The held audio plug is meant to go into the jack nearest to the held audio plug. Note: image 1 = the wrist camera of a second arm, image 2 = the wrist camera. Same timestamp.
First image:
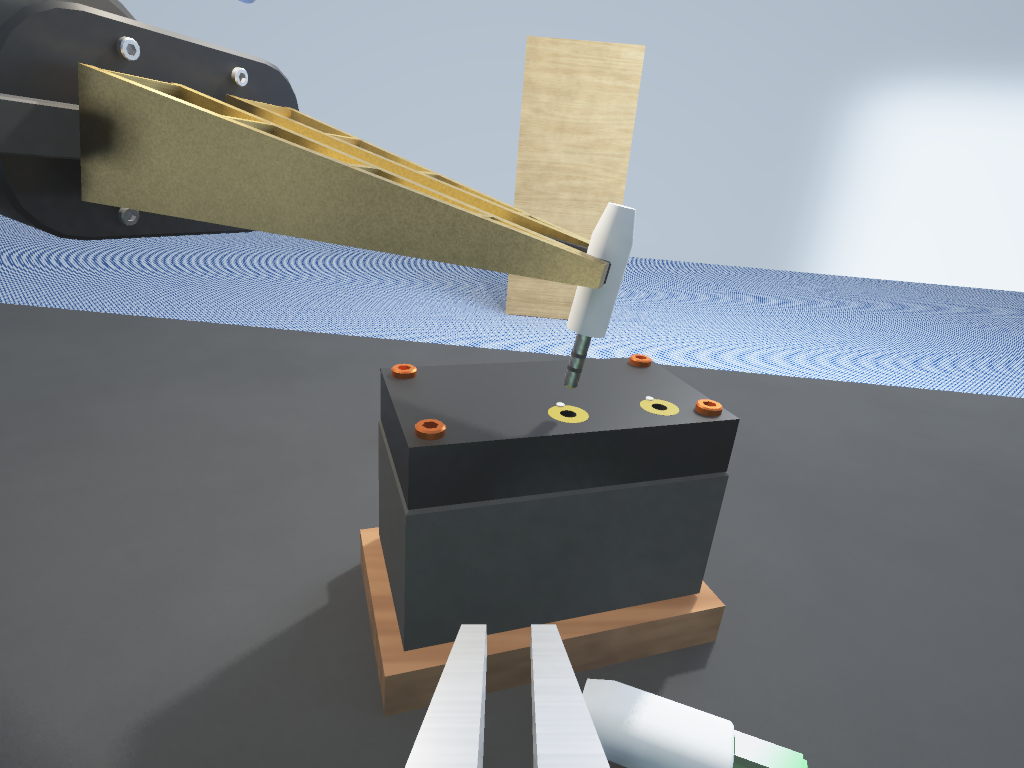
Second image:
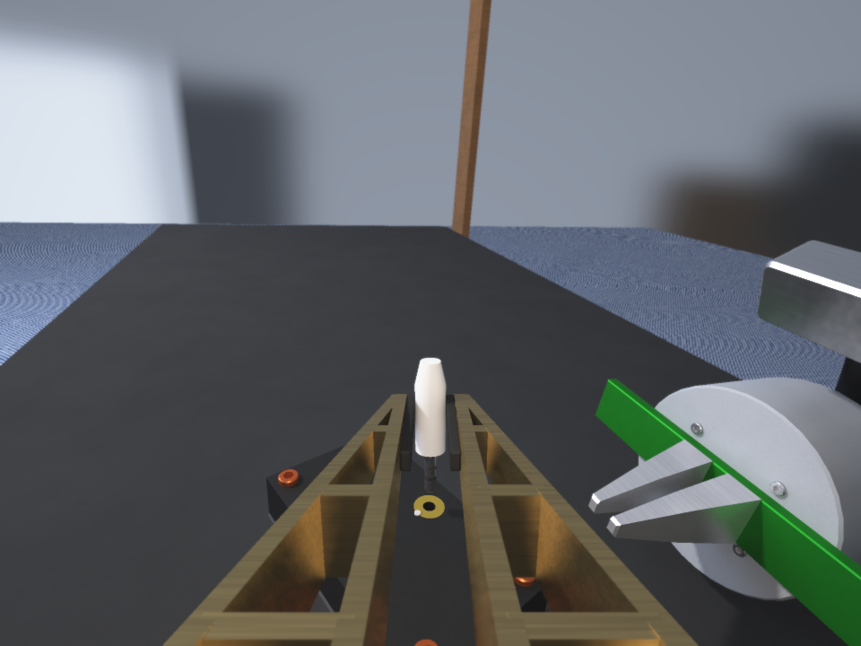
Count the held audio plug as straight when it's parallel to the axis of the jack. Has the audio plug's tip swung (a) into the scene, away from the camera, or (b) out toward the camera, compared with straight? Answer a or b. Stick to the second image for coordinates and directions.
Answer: b
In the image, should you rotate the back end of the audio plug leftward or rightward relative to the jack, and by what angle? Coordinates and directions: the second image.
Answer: Rightward, 4°
